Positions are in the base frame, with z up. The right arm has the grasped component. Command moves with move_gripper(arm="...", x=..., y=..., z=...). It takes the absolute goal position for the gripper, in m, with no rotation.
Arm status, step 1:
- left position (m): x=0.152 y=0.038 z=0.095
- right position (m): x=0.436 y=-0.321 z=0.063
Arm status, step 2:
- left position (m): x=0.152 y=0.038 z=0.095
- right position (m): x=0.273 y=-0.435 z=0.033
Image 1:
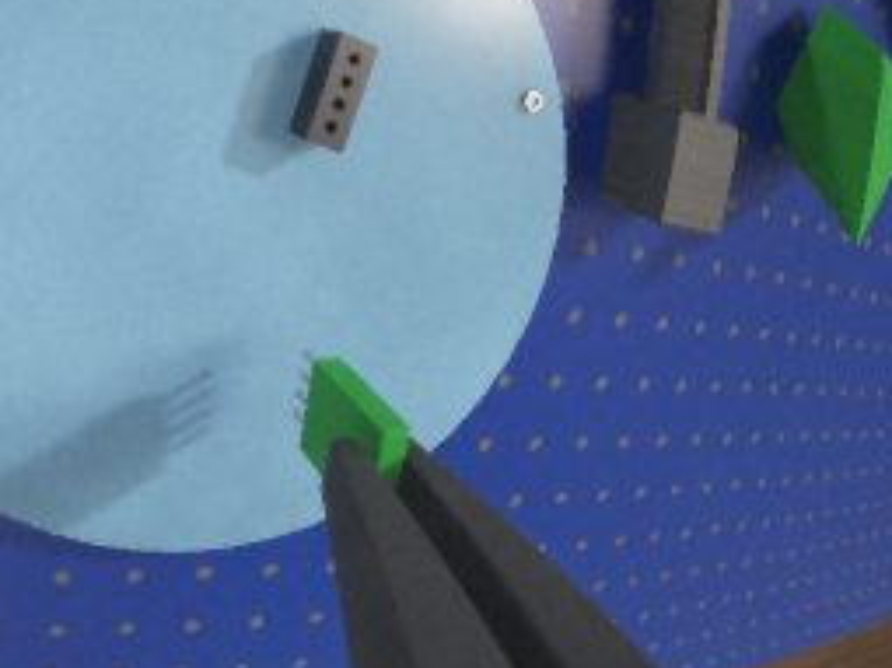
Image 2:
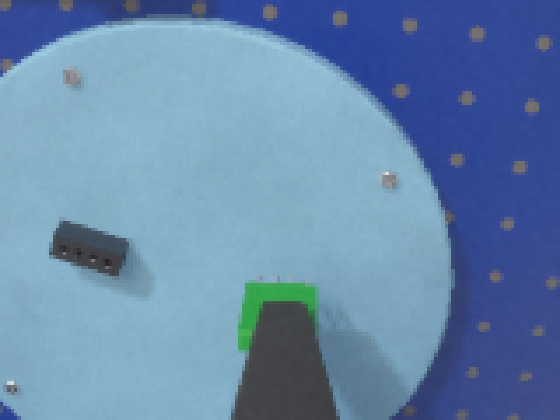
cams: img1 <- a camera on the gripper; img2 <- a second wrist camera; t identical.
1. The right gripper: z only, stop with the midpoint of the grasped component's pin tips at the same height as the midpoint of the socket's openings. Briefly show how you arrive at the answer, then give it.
Now at x=0.273 y=-0.435 z=0.033
Move by x=0.000 y=0.000 z=-0.001
x: 0.273 + 0.000 = 0.273
y: -0.435 + 0.000 = -0.435
z: 0.033 - 0.001 = 0.032
Answer: move_gripper(arm="right", x=0.273, y=-0.435, z=0.032)
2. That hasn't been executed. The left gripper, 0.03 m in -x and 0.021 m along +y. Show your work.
Now at x=0.152 y=0.038 z=0.095
Move by x=-0.030 y=0.021 z=0.000
x: 0.152 - 0.030 = 0.122
y: 0.038 + 0.021 = 0.059
z: 0.095 + 0.000 = 0.095
Answer: move_gripper(arm="left", x=0.122, y=0.059, z=0.095)
